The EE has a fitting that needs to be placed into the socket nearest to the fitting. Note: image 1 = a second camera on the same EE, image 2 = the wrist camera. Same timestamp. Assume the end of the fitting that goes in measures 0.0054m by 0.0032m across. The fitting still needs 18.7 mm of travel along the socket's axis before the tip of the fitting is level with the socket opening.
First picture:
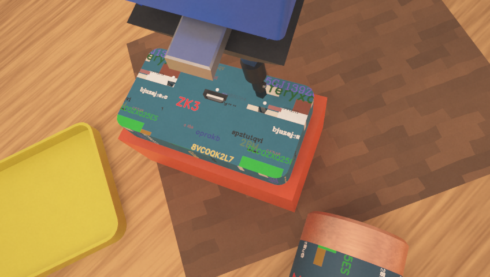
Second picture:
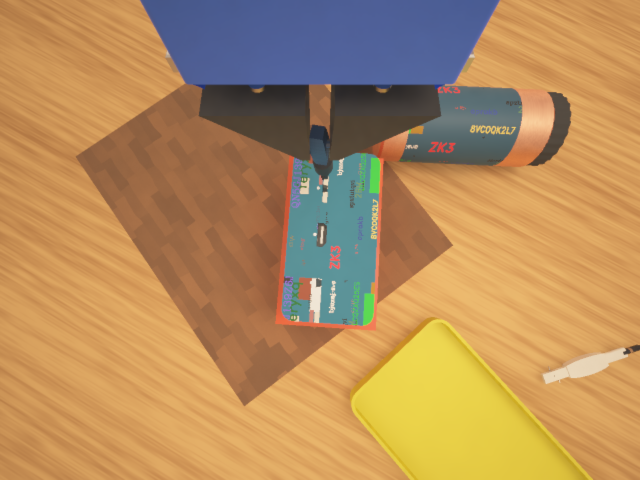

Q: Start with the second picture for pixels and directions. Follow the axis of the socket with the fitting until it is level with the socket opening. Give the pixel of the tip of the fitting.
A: [325, 185]
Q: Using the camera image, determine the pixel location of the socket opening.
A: [325, 188]
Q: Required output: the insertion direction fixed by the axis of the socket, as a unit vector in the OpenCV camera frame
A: [0.00, 0.12, 0.99]
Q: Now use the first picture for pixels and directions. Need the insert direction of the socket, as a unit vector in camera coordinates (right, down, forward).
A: [0.16, 0.33, 0.93]
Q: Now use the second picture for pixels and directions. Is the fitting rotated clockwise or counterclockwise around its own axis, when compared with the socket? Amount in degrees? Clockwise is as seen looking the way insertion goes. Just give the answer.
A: Clockwise, 7°
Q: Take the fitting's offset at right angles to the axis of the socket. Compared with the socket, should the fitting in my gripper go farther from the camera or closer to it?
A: It should go closer to the camera.
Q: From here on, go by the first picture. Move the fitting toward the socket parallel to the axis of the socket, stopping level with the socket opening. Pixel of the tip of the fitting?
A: [265, 110]
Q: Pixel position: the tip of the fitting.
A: [261, 96]
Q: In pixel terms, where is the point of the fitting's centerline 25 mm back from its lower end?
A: [253, 68]
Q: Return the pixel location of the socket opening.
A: [262, 110]
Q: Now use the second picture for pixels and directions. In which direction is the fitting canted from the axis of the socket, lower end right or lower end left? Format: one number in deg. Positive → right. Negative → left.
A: 4
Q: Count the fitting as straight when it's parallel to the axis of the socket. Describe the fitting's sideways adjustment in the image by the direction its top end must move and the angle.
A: Right, 4°
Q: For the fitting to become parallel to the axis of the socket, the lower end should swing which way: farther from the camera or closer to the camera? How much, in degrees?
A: Closer, 3°
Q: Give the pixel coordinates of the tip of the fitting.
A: [325, 176]
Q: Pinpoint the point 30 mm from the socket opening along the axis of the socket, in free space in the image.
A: [325, 173]
